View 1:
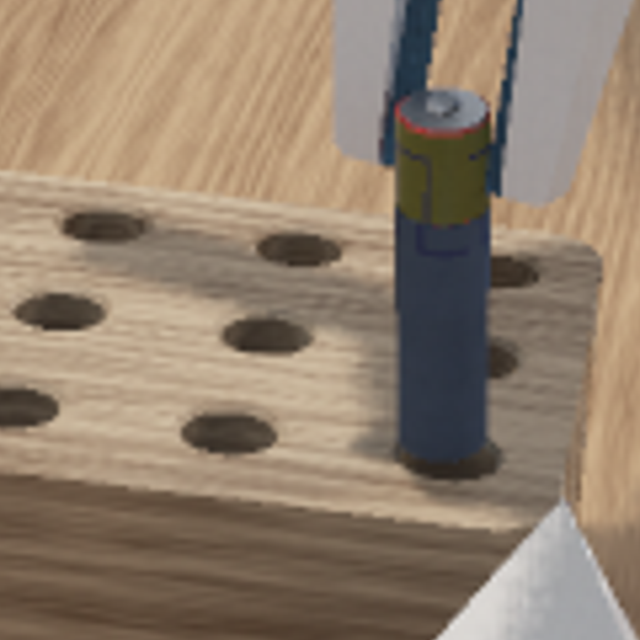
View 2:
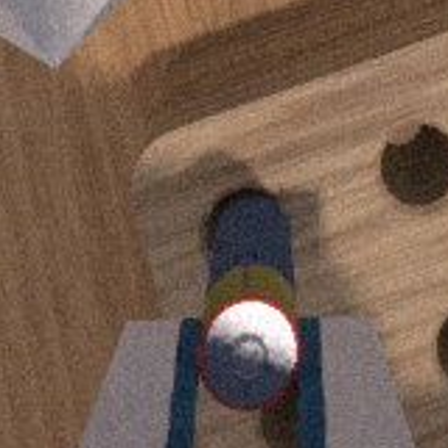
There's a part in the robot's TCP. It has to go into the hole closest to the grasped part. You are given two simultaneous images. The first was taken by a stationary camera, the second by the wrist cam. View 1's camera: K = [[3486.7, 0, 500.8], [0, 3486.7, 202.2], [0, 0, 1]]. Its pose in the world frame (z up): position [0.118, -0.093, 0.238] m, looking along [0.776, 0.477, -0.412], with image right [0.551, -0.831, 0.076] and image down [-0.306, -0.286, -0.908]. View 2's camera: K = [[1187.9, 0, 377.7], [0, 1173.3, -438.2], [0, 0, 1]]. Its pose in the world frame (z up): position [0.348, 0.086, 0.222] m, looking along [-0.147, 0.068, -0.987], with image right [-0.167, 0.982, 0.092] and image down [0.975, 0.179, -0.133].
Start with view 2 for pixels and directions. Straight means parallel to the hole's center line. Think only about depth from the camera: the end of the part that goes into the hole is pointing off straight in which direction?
Away from the camera
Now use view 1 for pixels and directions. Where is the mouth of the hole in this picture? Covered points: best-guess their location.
[448, 453]
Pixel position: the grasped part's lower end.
[441, 437]
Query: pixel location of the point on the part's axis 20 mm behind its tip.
[442, 292]
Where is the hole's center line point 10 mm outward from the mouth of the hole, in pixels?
[454, 377]
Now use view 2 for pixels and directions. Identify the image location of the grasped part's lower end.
[252, 238]
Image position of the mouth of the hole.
[245, 232]
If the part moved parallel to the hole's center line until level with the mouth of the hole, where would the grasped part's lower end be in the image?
[252, 232]
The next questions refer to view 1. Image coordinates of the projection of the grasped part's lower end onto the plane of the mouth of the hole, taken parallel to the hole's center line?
[440, 451]
